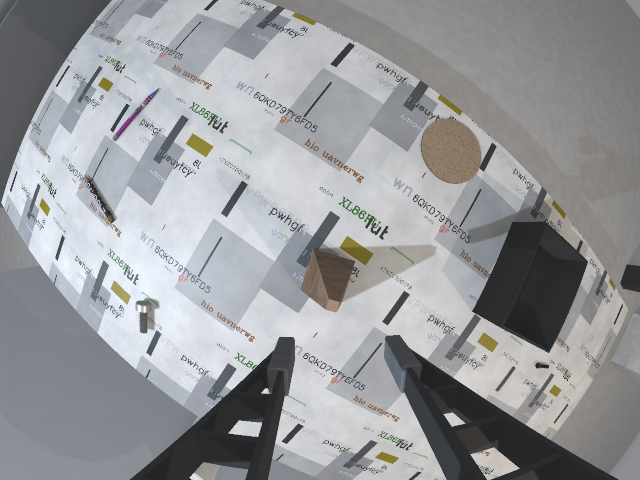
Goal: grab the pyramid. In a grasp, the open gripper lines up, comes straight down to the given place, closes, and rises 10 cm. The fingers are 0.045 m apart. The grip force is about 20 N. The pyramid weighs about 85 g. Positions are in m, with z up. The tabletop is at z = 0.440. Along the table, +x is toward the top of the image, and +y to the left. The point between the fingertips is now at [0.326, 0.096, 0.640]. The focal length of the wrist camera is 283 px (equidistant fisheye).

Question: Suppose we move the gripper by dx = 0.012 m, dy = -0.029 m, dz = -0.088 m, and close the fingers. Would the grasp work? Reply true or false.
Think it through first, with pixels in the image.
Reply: Open fingertips: [340, 288] and [396, 287]
Their height above the table: 0.112 m
Way in: a finger hits the pyramid at [332, 301].
Answer: false

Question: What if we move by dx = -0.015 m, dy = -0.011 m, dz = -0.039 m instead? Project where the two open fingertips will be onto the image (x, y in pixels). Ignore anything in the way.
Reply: [317, 345] and [385, 343]

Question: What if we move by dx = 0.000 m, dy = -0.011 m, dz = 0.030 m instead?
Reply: [316, 378] and [424, 372]

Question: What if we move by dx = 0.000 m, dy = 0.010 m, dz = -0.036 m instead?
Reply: [283, 324] and [355, 325]

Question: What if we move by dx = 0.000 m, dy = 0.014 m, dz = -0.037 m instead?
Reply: [277, 324] and [349, 324]

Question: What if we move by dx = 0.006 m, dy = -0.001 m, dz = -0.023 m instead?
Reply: [300, 323] and [378, 322]

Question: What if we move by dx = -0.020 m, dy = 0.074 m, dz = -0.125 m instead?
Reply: [231, 310] and [276, 312]

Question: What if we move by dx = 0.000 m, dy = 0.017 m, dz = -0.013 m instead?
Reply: [265, 337] and [347, 338]

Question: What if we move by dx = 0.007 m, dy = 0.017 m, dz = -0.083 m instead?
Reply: [282, 295] and [340, 295]
